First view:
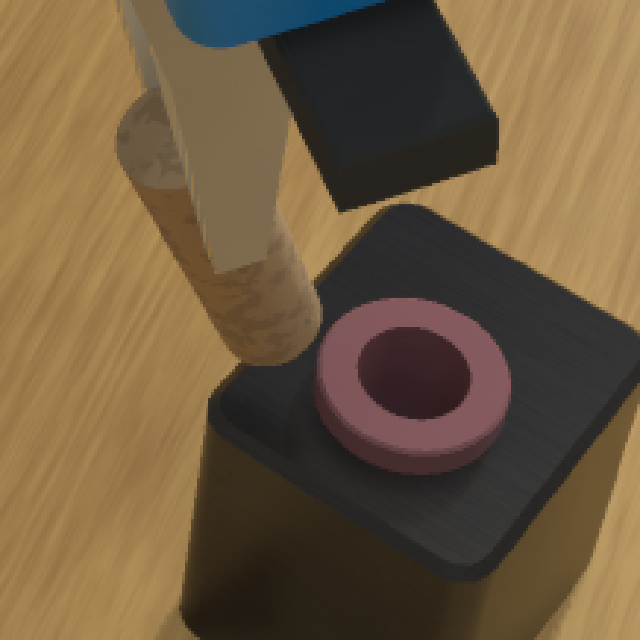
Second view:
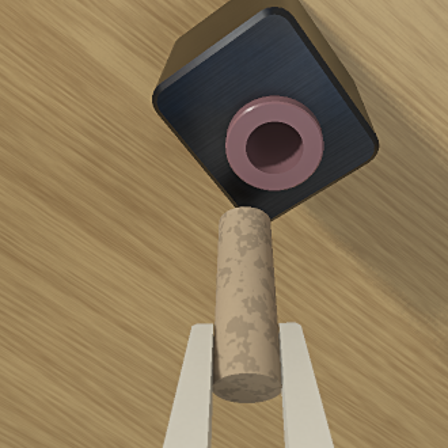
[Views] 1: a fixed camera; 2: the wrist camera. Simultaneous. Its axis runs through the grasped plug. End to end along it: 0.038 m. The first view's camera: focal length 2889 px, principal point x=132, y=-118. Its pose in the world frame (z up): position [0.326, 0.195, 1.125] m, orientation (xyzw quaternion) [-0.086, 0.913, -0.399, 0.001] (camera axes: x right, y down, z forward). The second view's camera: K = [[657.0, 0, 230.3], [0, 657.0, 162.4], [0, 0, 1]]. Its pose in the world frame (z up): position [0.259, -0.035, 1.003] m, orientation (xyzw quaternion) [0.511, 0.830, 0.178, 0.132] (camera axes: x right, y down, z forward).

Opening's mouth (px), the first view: x=414, y=372
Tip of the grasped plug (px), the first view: x=270, y=319
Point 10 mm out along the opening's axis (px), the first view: x=426, y=315
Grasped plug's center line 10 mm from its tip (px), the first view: x=247, y=273
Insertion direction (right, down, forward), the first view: [-0.07, 0.73, 0.68]
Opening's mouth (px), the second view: x=274, y=148
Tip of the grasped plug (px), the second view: x=244, y=223
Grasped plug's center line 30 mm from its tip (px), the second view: x=246, y=349
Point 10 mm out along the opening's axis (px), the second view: x=275, y=168
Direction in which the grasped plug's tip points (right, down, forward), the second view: [0.00, -0.73, 0.68]
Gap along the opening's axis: 6.4 mm
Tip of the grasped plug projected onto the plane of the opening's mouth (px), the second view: x=245, y=208
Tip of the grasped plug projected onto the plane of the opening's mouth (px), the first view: x=264, y=355
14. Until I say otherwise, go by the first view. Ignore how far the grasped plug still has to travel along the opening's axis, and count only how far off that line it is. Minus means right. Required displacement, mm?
-16.4 mm
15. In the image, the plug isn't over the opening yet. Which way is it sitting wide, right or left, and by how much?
Left, 16.4 mm
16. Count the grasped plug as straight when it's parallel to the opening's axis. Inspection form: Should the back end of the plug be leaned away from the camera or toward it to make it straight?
The back end should be leaned 12° away from the camera.
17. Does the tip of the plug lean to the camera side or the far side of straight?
It leans to the far side, by 12°.
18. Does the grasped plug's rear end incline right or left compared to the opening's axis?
Left
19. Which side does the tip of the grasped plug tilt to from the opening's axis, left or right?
Right
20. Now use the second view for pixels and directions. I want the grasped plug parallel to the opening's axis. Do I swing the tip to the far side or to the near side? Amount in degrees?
Far side, 22°
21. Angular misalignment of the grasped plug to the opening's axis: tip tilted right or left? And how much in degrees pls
Left, 1°
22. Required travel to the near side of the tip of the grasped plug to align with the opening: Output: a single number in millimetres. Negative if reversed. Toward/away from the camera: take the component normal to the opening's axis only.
15.1
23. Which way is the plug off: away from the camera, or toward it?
away
